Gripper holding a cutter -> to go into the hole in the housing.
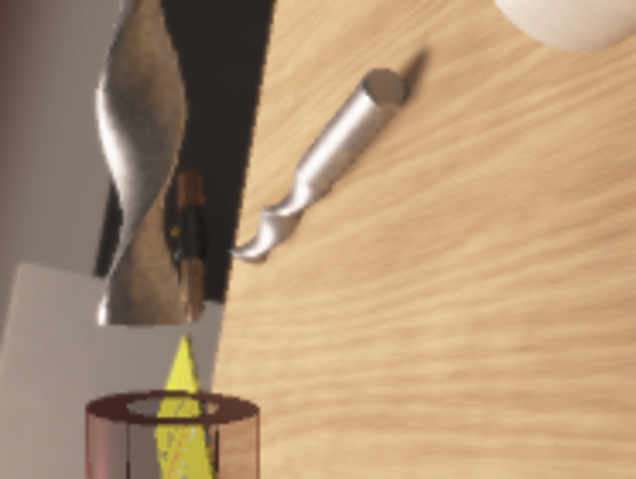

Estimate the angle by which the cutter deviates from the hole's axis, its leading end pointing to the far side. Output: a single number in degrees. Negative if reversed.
0
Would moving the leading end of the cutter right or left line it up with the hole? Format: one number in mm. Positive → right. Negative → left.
3.5
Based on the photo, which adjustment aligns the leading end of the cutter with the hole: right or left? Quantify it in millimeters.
3.5 mm right
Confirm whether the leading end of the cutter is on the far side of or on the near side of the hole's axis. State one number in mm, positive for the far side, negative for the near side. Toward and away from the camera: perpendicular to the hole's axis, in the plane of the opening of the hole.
0.0
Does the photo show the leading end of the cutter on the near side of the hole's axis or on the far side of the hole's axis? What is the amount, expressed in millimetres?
0.0 mm
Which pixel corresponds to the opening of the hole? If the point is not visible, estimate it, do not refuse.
(171, 407)
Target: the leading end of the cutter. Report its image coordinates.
(142, 323)
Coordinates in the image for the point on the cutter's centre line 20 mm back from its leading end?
(141, 164)
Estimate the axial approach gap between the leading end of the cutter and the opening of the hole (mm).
10.7
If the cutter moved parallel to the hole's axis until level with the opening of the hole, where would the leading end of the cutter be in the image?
(143, 407)
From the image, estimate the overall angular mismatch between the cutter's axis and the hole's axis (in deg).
0
